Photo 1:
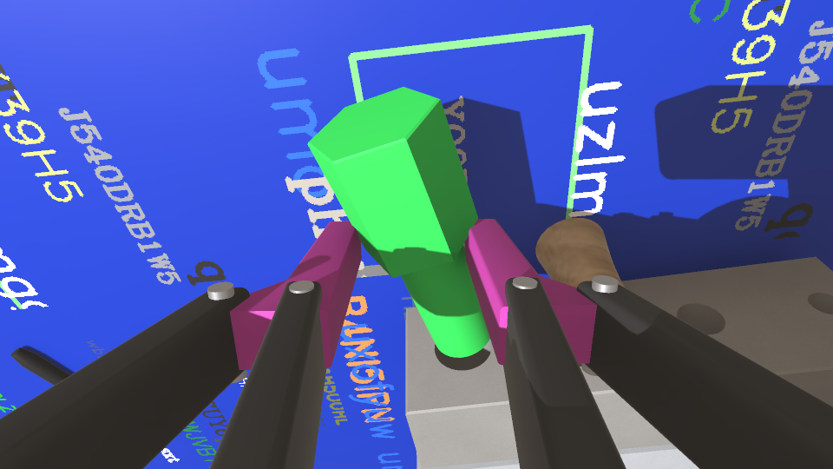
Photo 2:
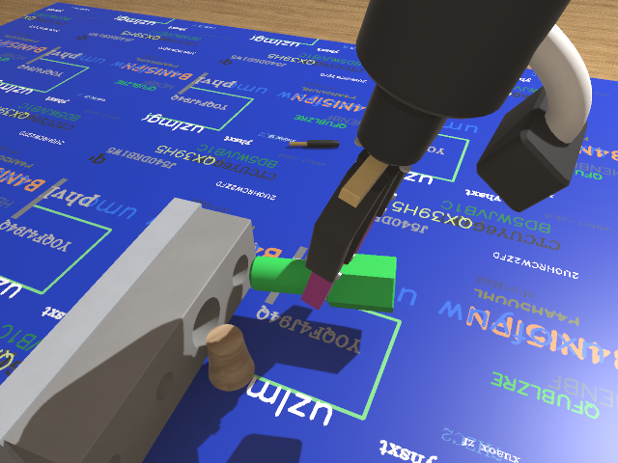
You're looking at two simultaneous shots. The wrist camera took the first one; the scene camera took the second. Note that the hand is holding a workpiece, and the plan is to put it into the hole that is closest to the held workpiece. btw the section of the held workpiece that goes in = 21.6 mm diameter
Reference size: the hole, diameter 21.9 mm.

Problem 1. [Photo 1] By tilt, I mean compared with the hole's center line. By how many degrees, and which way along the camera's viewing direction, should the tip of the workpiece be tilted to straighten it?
3° toward the camera

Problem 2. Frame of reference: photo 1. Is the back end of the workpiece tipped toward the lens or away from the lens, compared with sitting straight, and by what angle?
Toward the lens, 3°

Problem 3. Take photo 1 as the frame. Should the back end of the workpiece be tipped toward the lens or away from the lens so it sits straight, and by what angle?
Away from the lens, 3°

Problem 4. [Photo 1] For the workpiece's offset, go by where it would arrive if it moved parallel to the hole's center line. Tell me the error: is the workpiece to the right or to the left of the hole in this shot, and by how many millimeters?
To the right, 1.2 millimeters

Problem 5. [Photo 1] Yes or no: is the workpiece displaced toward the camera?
Yes

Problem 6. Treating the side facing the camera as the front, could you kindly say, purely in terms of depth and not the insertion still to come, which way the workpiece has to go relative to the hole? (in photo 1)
Toward the back

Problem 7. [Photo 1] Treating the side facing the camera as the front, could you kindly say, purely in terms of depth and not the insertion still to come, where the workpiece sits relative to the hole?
In front of it

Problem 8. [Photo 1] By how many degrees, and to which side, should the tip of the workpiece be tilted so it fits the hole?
10° to the left

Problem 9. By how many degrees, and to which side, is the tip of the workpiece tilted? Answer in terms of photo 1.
10° to the right
